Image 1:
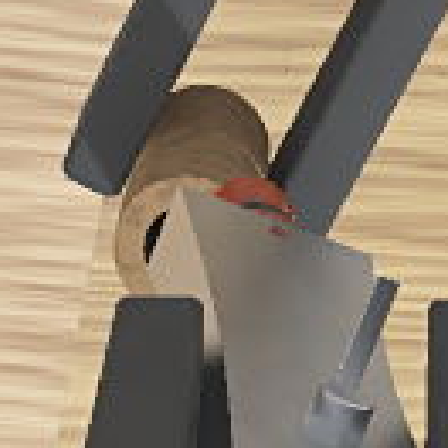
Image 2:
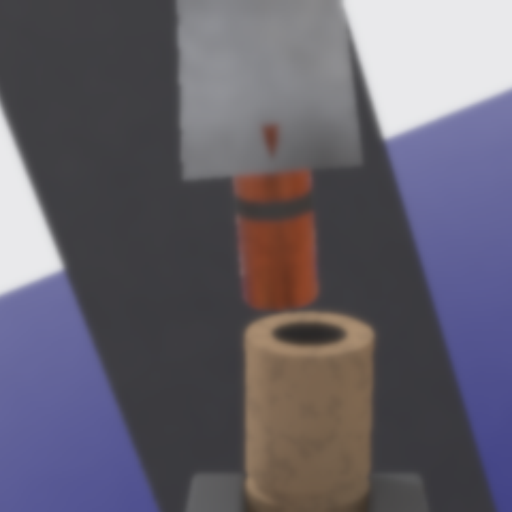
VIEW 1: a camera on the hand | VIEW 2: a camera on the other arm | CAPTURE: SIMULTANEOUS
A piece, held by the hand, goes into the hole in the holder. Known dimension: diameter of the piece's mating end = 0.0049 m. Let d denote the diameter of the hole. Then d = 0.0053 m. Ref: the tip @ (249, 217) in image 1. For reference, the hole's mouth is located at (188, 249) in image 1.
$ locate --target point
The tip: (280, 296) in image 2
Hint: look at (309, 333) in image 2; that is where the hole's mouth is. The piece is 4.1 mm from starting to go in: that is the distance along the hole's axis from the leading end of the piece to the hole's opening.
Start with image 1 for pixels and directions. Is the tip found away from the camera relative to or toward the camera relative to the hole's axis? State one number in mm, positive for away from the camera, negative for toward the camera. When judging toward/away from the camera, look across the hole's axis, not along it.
-3.5
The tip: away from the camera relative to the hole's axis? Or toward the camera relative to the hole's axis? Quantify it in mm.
toward, 3.5 mm
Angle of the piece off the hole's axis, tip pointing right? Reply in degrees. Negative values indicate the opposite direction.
-5
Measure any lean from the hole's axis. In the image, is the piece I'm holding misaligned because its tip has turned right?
No
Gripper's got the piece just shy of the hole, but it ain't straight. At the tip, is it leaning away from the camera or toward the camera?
Away
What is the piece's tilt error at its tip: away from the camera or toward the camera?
The tip is off by 2° away from the camera.
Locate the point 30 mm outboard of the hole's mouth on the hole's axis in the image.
(160, 426)
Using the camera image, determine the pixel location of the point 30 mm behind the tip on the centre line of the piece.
(288, 383)
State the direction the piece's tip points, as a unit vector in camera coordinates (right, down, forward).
[-0.07, -0.31, 0.95]
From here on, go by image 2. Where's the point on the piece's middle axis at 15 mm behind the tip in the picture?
(264, 68)
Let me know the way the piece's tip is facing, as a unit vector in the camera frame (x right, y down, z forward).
[0.06, 0.88, 0.48]
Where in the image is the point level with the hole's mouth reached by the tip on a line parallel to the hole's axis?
(280, 355)
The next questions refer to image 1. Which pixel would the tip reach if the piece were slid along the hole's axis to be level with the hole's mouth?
(250, 198)
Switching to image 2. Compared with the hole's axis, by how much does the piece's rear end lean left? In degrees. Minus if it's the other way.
4
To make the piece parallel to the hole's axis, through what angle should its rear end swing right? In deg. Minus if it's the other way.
4
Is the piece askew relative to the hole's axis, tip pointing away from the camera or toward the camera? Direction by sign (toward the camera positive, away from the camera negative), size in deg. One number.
-3
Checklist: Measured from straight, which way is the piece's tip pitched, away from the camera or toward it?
The tip is pitched 3° away from the camera.
